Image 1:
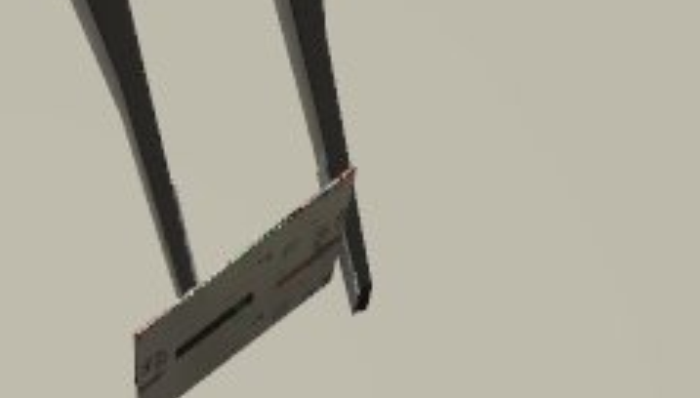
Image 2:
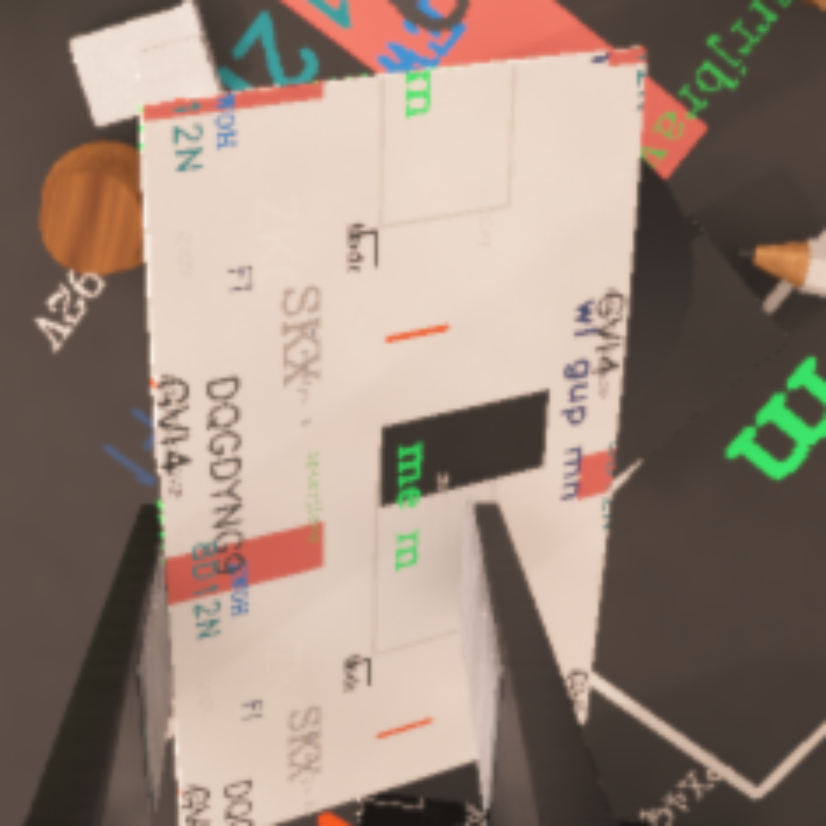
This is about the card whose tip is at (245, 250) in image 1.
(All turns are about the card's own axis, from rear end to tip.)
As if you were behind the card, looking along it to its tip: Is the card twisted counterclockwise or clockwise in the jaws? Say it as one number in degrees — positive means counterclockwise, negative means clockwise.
-25

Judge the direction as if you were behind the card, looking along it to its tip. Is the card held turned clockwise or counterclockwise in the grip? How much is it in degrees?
clockwise, 25°
